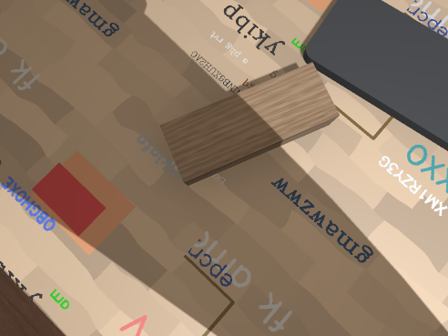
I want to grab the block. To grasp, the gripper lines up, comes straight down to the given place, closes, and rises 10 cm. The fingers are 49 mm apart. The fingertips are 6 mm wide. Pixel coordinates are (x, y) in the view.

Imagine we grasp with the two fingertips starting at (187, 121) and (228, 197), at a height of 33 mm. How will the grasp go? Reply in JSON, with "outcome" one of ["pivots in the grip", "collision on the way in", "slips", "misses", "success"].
{"outcome": "misses"}
